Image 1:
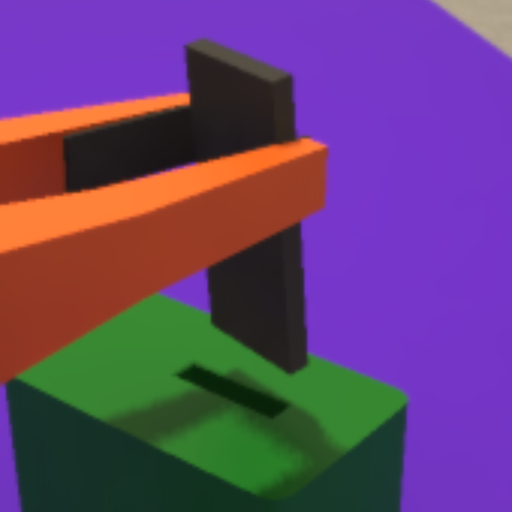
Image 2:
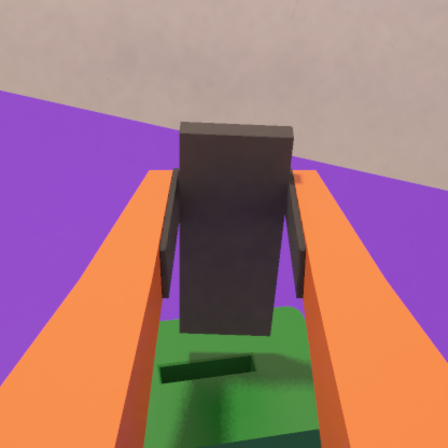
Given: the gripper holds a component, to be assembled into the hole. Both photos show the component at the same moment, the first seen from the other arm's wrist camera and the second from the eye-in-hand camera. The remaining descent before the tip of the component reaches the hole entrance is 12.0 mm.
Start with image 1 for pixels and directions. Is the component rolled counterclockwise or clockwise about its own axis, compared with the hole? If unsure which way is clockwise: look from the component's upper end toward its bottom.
Clockwise

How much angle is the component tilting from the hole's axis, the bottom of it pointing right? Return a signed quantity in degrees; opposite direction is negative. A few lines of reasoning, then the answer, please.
Bottom at (258, 345)
50 mm back along its center line: (243, 141)
If it were straight, that would be at (257, 131)
The difference has a component of 14.1 px left
At about 5.02 px/mm, that's 14.1 / 5.02 = 2.8 mm
Its upper end leans asin(2.8 / 50) = 3° that way, so its bottom points right
Answer: 3

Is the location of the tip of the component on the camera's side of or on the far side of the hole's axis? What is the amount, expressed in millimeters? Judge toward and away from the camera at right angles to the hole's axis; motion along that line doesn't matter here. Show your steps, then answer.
Image 1: bottom at (258, 345), hole at (231, 388)
Image 2: bottom at (224, 328), hole at (207, 367)
Let g be the gap along the axis, d the offset away from image 1's camera, and s the offset to the right in image 1
s ≈ 6.1 mm
In image 1 it looks 9.3 mm out along the axis: 0.84 g + 0.54 d - 0.01 s = 9.3
In image 2 it looks 5.0 mm across the axis (right is positive): -0.75 d + 0.67 s = 5.0
Solving: g = 11.9 mm, d = -1.2 mm
Answer: Camera's side, 1.2 mm

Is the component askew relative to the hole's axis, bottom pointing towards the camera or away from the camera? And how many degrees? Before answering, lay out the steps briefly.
If it were straight, the component would be seen about 59° from end-on
It's seen about 54° from end-on
Its upper end leans 59 - 54 = 5° towards the camera, so its bottom points away from the camera
Answer: Away, 5°

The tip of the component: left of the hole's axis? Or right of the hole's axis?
Right

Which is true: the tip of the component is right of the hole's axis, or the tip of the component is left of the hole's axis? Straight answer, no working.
Right

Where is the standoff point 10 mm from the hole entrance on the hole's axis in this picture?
(231, 350)

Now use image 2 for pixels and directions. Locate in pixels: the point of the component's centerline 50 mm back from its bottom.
(233, 191)

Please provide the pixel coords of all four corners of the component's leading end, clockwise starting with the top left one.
(180, 320), (269, 323), (270, 336), (179, 333)

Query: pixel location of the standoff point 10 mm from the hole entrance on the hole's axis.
(207, 342)

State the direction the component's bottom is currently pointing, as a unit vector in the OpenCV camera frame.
[-0.05, 0.80, 0.60]

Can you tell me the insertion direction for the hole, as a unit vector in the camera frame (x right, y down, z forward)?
[-0.02, 0.86, 0.51]

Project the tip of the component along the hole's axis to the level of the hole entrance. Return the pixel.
(224, 358)

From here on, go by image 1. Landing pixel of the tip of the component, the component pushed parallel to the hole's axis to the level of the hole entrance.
(259, 391)
